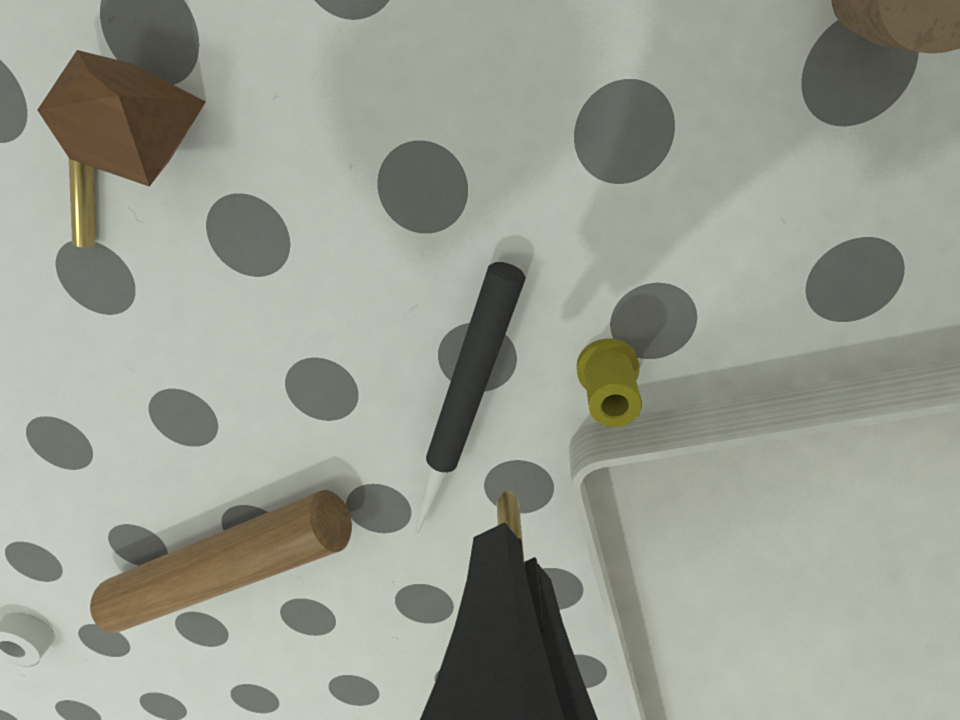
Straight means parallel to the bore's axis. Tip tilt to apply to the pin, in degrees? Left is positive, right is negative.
-5°
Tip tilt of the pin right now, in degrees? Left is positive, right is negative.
+5°
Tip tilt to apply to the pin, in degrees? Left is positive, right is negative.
-5°
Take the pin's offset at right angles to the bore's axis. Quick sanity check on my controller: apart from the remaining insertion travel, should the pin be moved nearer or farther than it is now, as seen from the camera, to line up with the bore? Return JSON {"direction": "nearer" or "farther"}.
{"direction": "nearer"}
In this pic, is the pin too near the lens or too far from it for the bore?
Too far
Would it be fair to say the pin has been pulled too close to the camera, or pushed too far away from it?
pushed
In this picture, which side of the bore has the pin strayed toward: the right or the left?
It has strayed toward the left.
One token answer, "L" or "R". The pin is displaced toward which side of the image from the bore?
L
